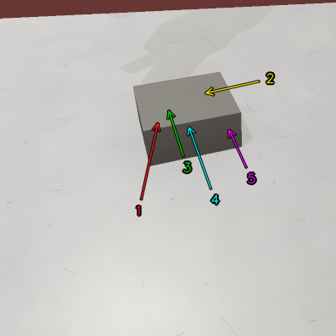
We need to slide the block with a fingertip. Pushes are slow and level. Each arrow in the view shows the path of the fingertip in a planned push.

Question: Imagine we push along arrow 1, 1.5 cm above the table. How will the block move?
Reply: It slides, and turns clockwise by about 40° (seen from above).
